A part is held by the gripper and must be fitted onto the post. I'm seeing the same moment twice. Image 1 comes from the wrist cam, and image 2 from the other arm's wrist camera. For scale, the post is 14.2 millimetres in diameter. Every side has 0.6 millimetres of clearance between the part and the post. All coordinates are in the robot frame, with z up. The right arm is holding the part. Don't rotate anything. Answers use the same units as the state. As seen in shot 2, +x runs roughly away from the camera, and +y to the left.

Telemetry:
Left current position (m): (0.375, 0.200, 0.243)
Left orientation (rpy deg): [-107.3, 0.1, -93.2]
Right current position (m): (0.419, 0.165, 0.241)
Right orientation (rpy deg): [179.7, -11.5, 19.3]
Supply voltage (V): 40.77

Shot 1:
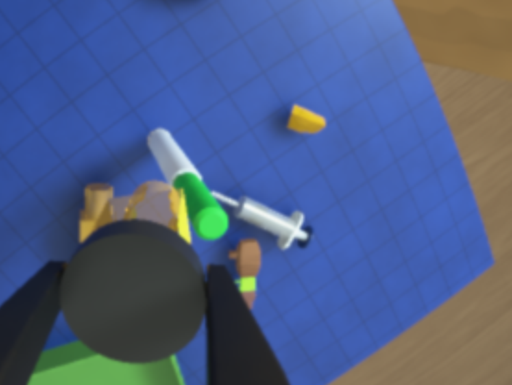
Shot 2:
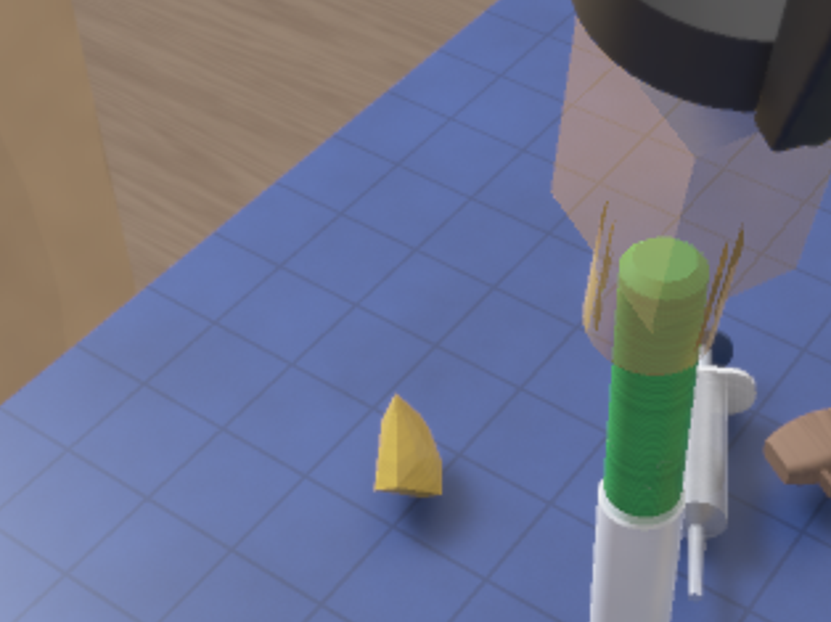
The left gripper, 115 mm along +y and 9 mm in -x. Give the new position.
(0.366, 0.315, 0.243)
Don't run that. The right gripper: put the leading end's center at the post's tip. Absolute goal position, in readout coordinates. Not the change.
(0.447, 0.159, 0.226)
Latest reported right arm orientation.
[179.7, -11.5, 19.3]
